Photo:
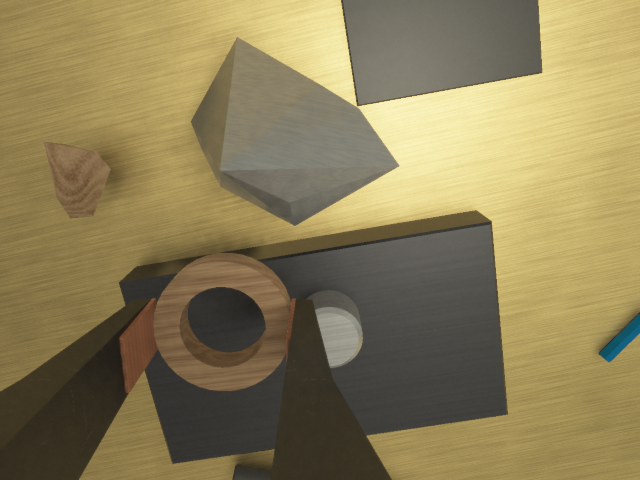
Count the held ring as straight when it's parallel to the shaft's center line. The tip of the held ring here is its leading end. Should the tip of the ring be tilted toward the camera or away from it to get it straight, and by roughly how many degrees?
Toward the camera, 4°
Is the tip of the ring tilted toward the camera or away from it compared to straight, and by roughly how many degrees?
Away from the camera, 4°
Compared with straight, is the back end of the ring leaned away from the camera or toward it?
Toward the camera
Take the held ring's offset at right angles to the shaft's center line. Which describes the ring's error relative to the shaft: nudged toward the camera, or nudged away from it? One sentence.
It's nudged toward the camera.
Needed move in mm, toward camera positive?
-4.8 mm
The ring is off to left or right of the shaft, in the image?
Left
